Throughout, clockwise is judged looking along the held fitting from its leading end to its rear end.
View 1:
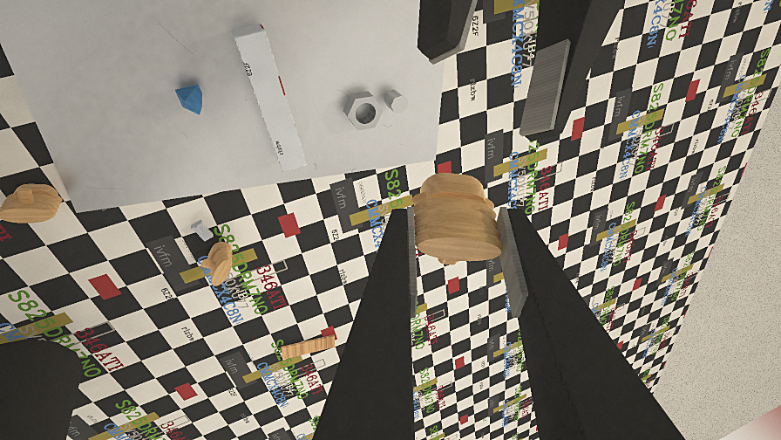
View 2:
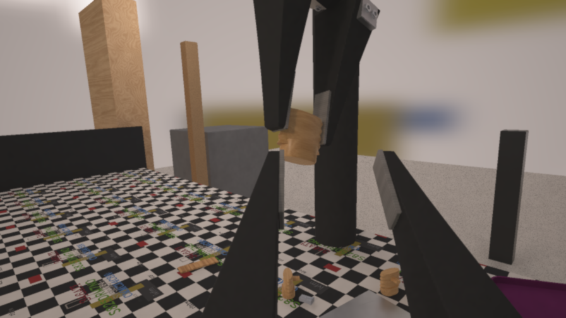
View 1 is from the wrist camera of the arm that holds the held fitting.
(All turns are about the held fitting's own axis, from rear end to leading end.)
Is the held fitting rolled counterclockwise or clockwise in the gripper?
Counterclockwise
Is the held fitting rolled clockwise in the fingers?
No
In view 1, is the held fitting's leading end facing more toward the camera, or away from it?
Away
